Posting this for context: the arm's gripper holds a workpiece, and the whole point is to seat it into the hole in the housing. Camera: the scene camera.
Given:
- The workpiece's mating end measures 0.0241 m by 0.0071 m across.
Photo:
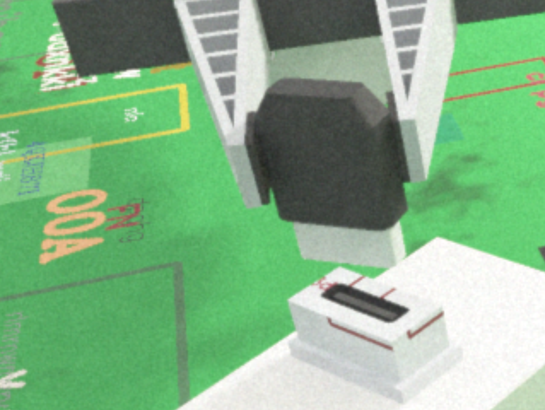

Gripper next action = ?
Twist the workpiece 18° clockwise, as seen from its top. Then slide it straight in.
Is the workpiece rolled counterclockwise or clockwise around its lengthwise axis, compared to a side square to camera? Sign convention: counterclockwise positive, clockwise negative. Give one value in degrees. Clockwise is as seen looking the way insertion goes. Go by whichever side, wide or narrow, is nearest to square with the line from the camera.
-33
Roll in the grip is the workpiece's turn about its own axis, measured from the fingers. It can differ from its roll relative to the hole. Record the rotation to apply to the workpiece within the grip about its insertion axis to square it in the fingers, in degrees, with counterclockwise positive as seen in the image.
+29°
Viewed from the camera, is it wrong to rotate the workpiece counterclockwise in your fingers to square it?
No
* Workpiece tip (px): (353,256)
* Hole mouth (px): (364,302)
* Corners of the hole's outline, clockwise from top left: (316,295), (339,281), (412,309), (390,325)
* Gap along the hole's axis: 12.5 mm
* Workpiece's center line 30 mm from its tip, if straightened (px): (324,132)
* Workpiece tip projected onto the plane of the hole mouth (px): (364,302)
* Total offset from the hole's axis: 0.0 mm
